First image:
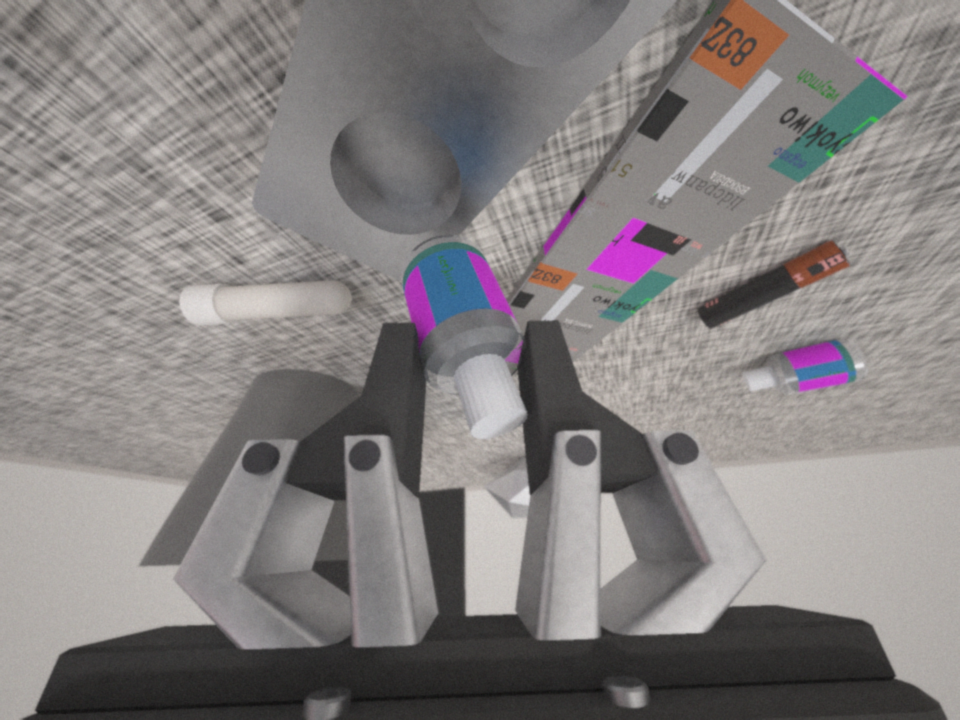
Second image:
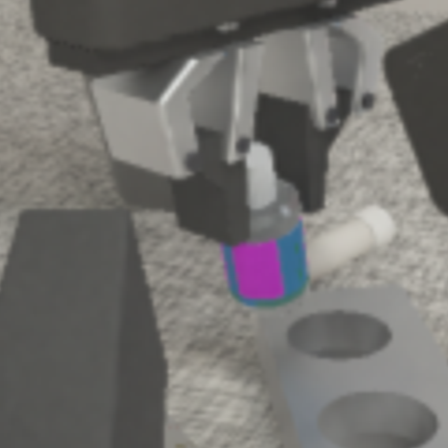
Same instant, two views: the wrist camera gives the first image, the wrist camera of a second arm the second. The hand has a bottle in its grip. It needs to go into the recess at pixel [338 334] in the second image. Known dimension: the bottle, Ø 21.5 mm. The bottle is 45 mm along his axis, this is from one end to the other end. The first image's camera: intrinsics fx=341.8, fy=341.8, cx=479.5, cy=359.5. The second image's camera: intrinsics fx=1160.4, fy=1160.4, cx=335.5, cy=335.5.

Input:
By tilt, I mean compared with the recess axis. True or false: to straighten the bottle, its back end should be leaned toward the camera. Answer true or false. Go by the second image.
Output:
false
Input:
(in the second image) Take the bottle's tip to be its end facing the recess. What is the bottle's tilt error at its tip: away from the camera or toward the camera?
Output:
The tip is off by 15.7° away from the camera.
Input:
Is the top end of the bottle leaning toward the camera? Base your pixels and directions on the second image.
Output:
Yes
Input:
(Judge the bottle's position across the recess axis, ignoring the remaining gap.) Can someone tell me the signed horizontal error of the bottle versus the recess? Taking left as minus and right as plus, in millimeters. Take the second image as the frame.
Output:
-18.1 mm
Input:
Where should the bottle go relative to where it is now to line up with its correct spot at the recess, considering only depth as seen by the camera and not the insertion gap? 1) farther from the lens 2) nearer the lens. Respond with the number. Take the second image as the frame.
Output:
2
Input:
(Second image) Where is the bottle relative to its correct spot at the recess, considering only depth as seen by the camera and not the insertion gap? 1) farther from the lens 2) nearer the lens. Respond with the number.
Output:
1
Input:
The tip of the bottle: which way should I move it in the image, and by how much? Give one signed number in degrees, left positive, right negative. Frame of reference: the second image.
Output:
5.3°
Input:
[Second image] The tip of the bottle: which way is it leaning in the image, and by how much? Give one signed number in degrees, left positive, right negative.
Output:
-5.3°
